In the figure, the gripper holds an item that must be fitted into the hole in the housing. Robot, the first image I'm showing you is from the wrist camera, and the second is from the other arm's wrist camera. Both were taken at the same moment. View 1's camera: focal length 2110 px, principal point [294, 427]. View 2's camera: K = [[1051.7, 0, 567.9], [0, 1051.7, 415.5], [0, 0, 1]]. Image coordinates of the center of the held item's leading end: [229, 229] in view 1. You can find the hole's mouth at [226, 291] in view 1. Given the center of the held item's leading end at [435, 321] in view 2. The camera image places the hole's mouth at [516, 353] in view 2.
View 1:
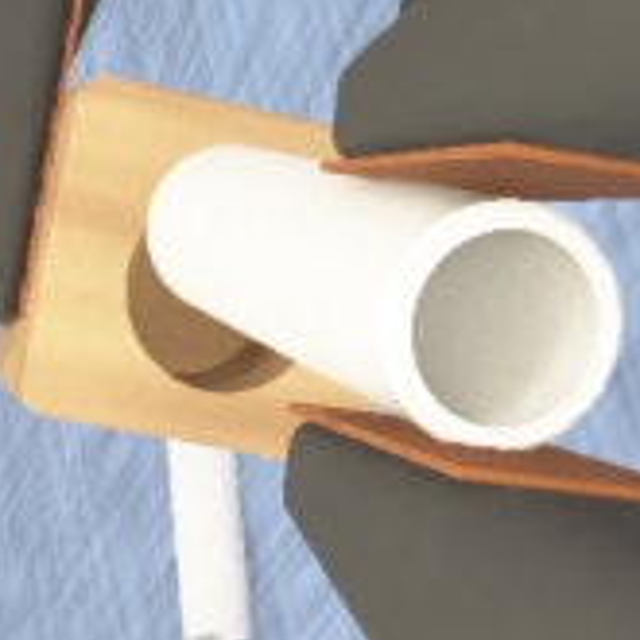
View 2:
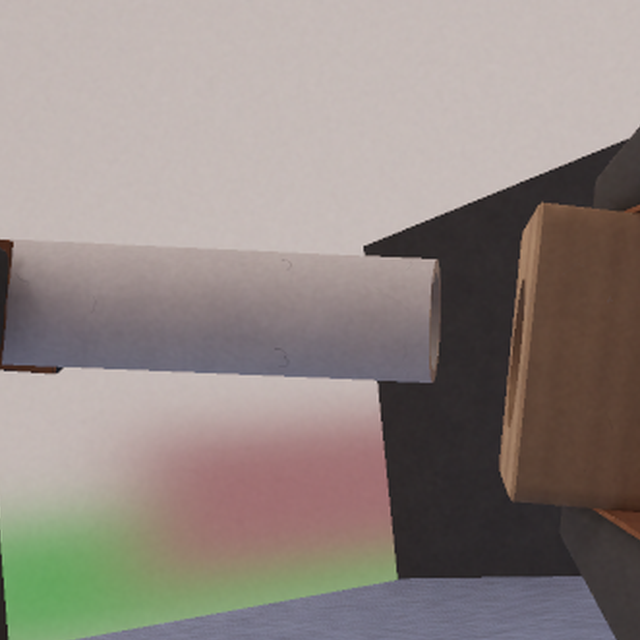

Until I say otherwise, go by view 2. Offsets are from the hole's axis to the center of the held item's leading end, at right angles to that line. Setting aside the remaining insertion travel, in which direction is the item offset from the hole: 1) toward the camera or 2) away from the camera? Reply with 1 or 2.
1

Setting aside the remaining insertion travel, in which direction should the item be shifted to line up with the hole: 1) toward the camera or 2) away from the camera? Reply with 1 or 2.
2

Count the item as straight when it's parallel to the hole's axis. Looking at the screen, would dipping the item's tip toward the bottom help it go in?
Yes

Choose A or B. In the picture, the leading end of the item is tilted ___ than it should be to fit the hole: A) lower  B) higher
B

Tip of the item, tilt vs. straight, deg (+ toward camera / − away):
4°

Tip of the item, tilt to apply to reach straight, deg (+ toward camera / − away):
-4°

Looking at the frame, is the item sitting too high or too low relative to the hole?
Too high

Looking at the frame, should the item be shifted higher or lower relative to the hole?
Lower

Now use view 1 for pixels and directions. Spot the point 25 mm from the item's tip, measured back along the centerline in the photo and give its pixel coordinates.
[307, 257]

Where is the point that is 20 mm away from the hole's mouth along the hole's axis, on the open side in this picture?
[272, 299]

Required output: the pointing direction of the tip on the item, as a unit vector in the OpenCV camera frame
[-0.26, -0.17, 0.95]

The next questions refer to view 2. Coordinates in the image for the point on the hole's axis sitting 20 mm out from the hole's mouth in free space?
[352, 336]

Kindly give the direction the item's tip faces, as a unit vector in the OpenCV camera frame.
[1.00, 0.04, 0.04]

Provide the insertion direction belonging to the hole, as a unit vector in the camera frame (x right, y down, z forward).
[0.99, 0.10, 0.11]

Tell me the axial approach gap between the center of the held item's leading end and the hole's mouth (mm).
10.2

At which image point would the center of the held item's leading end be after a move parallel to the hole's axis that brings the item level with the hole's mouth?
[520, 330]

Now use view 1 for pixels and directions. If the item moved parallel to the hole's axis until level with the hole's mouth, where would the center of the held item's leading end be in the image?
[208, 228]
